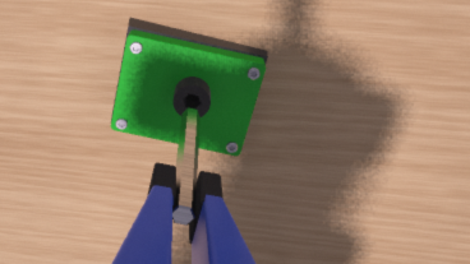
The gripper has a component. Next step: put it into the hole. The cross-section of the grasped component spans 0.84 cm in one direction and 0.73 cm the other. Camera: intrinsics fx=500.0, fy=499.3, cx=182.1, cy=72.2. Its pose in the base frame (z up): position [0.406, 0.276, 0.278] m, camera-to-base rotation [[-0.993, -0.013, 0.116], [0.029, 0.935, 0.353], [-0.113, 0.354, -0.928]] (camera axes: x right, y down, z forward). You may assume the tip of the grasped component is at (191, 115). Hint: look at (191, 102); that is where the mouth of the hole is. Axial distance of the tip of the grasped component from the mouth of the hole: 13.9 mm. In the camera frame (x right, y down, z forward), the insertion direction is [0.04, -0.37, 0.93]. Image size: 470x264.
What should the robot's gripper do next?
It's lined up and straight, so slide it straight in.
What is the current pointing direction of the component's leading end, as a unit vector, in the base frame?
[0.06, -0.02, -1.00]
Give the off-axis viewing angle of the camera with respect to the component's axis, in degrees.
26.8°
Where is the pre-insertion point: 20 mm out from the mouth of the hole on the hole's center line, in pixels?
(190, 121)
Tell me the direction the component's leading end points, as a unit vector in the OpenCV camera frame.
[0.05, -0.37, 0.93]
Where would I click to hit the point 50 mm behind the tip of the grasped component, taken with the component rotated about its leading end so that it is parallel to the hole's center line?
(187, 176)
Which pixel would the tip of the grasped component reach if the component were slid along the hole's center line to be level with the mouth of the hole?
(191, 102)
